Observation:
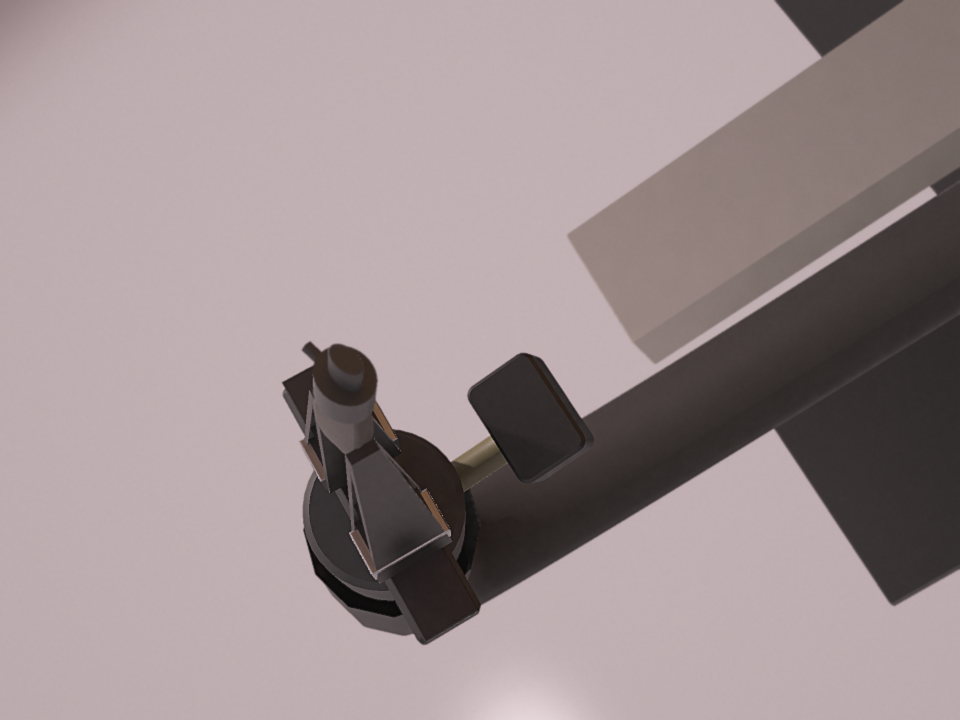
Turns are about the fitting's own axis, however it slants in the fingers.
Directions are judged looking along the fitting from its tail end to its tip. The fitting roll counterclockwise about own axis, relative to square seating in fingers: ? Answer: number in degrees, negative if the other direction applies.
-17
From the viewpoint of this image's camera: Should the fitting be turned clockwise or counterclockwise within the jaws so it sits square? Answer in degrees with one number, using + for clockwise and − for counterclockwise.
17
